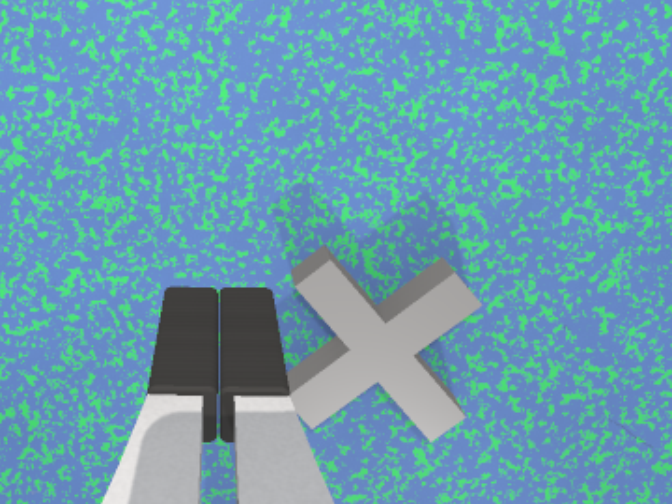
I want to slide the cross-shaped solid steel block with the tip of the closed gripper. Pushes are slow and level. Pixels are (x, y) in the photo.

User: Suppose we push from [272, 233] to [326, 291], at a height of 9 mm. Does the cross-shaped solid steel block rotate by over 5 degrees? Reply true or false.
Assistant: false
